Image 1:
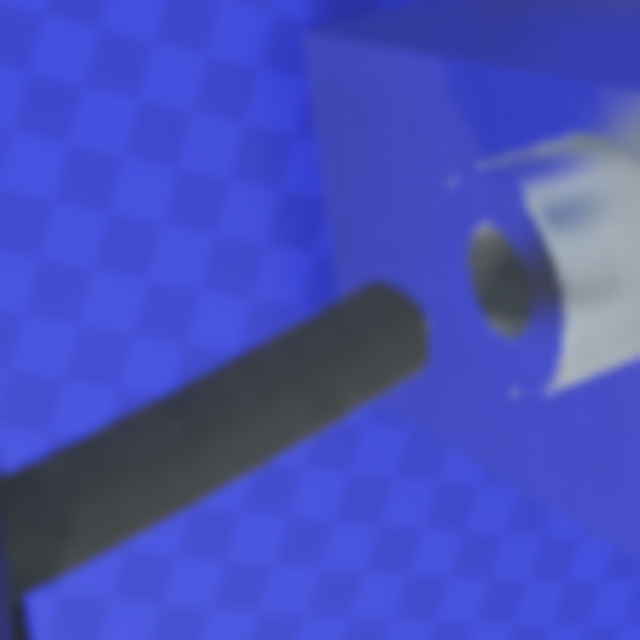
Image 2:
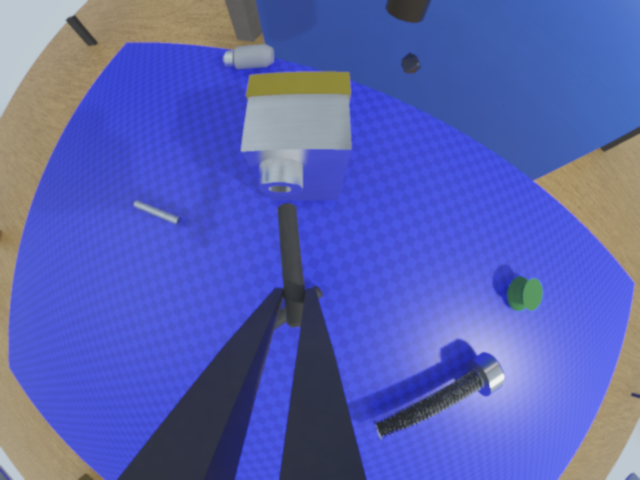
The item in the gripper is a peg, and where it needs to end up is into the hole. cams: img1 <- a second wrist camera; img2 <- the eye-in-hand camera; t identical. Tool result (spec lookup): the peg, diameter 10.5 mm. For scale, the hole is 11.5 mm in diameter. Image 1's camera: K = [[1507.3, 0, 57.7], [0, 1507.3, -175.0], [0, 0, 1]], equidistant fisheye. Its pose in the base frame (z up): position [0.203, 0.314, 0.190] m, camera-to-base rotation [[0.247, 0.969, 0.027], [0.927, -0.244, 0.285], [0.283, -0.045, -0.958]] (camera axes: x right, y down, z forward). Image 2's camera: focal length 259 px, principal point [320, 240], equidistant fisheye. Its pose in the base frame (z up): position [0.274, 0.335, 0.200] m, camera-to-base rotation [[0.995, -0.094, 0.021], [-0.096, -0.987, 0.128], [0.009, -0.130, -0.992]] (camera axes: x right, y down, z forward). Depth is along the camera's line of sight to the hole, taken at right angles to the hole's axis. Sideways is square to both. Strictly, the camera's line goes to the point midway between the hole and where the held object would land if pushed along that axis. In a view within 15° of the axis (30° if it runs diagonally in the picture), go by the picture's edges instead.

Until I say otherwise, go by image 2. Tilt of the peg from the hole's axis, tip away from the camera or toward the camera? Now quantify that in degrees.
Away, 13 degrees
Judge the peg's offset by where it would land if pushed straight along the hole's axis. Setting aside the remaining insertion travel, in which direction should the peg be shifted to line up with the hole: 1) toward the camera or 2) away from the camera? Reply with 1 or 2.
1
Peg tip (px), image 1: [406, 319]
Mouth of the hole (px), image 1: [498, 282]
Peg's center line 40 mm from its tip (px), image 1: [59, 512]
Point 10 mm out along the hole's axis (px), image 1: [408, 312]
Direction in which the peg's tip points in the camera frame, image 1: [0.84, -0.26, 0.49]
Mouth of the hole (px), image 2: [280, 189]
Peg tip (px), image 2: [286, 205]
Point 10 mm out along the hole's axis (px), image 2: [279, 207]
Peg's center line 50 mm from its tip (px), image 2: [295, 299]
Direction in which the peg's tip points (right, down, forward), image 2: [-0.12, -0.93, 0.34]
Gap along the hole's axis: 7.4 mm
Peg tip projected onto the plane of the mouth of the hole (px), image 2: [287, 192]
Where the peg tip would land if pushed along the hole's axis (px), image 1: [470, 298]
